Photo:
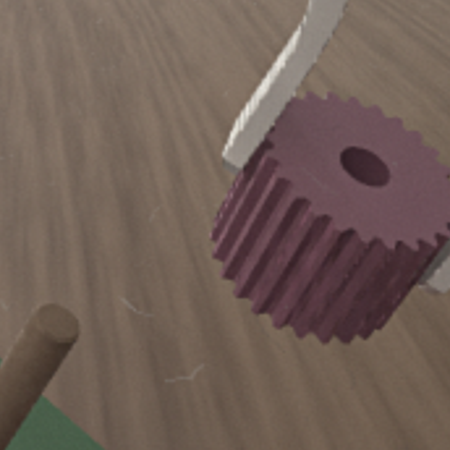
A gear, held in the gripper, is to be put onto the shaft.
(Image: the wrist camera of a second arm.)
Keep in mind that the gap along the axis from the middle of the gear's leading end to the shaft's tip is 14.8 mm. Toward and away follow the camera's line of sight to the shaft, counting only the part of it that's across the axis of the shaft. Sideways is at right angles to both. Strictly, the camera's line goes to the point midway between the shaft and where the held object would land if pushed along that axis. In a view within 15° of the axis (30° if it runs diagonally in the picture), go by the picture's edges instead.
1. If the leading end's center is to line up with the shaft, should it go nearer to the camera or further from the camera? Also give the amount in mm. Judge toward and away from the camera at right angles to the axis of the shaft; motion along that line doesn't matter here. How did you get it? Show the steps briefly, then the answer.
Leading end at [304, 264], shaft at [58, 320]
Gap along the axis ≈ 14.8 mm
Pushed straight on, it lands at [247, 335]
Its miss has a component of 97.0 px further from the camera
Scale that way ≈ 4.63 px/mm
Offset = 97.0 / 4.63 = 21.0 mm
=> nearer, 21.0 mm
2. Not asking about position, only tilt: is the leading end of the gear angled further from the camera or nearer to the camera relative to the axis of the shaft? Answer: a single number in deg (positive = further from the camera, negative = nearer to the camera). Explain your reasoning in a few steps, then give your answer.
Leading end at [304, 264]
10 mm back along its center line: [336, 212]
If it were straight, that would be at [345, 210]
The difference has a component of 5.9 px nearer to the camera
At about 3.75 px/mm, that's 5.9 / 3.75 = 1.6 mm
Its tail end leans asin(1.6 / 10) = 9° that way, so its leading end points further from the camera
=> 9
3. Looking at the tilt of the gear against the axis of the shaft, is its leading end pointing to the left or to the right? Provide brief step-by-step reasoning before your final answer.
Leading end at [304, 264]
10 mm back along its center line: [336, 212]
If it were straight, that would be at [345, 210]
The difference has a component of 7.3 px to the left
At about 7.87 px/mm, that's 7.3 / 7.87 = 0.9 mm
Its tail end leans asin(0.9 / 10) = 5° that way, so its leading end points to the right
=> right
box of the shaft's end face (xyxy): [37, 303, 78, 337]
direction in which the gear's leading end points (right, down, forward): [-0.35, 0.62, 0.71]
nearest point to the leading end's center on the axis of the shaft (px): [109, 238]
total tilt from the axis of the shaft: 10 degrees
